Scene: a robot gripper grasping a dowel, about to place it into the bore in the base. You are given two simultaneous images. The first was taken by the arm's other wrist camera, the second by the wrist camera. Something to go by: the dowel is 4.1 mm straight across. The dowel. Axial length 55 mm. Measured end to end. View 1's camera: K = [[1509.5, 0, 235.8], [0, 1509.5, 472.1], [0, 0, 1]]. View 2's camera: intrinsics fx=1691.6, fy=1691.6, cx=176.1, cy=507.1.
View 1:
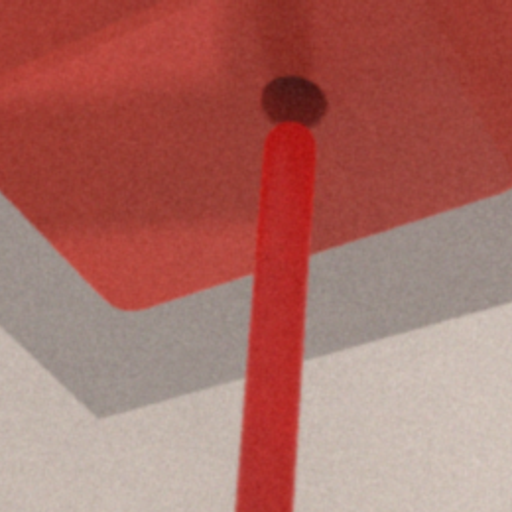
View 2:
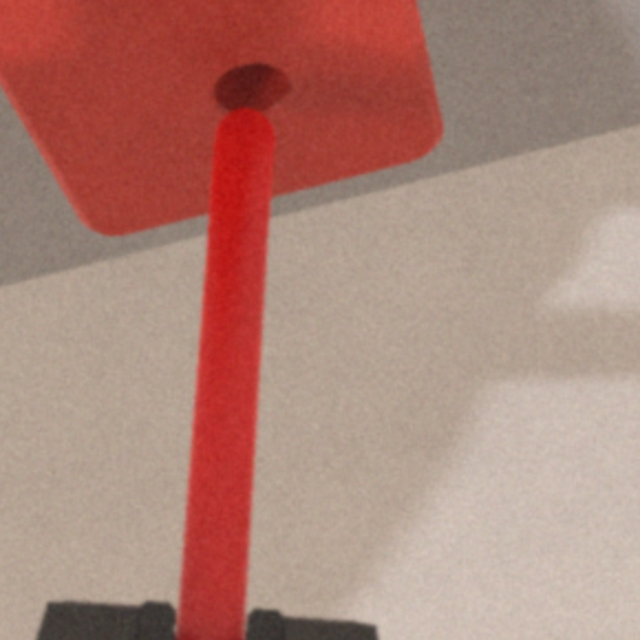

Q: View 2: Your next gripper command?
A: Swing the dowel's tail end 10 degrees to the right, pivoting on its tip. Shift the dowel 0.6 mm to the right. Then guide it straight in.
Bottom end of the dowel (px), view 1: (291, 127)
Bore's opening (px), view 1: (293, 103)
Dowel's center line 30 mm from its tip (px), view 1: (266, 476)
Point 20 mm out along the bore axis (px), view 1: (257, 296)
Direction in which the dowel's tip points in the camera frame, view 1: [0.07, -0.90, 0.43]
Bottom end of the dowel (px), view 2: (246, 115)
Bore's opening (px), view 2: (251, 91)
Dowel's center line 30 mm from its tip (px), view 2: (219, 508)
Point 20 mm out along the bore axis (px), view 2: (287, 333)
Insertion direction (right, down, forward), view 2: [-0.10, -0.89, 0.45]
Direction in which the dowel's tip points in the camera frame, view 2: [0.07, -0.90, 0.43]
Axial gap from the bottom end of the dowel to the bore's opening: 2.1 mm
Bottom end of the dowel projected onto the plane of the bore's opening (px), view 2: (243, 91)
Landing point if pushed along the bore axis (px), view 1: (295, 109)

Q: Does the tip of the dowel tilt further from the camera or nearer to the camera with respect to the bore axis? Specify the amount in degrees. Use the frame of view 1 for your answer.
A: Nearer, 8 degrees

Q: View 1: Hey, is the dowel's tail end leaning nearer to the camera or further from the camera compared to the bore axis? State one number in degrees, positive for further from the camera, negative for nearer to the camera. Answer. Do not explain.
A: 8
